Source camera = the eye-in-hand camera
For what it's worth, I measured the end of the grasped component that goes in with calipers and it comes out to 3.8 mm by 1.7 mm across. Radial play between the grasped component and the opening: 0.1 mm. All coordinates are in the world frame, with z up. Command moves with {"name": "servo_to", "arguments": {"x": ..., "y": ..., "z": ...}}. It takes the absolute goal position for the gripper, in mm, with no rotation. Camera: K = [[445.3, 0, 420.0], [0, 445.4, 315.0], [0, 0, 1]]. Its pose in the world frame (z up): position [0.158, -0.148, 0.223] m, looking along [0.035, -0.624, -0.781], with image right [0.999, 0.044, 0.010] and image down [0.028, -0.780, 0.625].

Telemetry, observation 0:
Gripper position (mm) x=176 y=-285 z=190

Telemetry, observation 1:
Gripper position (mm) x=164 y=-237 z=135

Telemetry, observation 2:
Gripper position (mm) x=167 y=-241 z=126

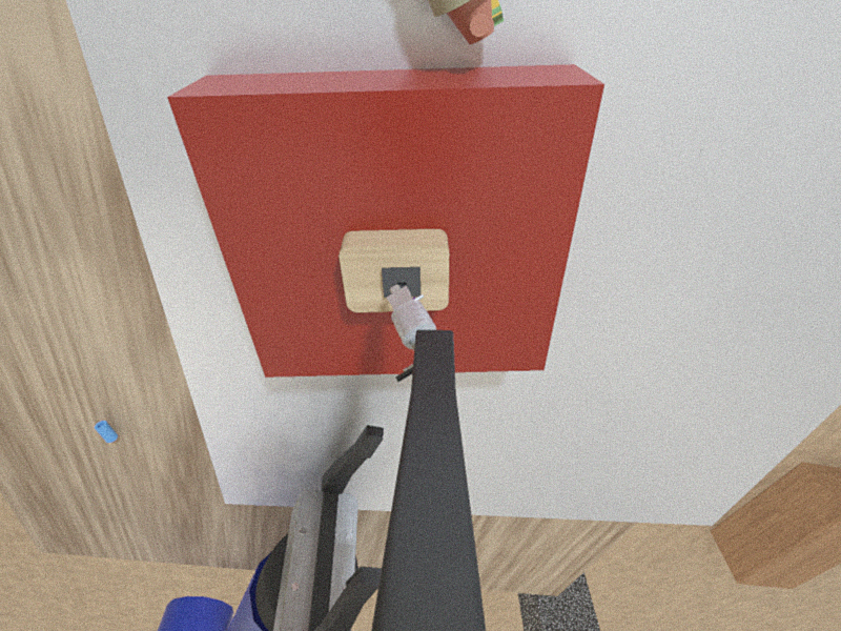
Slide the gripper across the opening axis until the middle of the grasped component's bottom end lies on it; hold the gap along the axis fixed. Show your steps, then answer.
Now at x=167 y=-241 z=126
Move by x=3 y=-5 z=0
x: 167 + 3 = 170
y: -241 - 5 = -246
z: 126 + 0 = 126
Final answer: {"name": "servo_to", "arguments": {"x": 170, "y": -246, "z": 126}}

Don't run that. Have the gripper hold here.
{"name": "servo_to", "arguments": {"x": 167, "y": -241, "z": 126}}
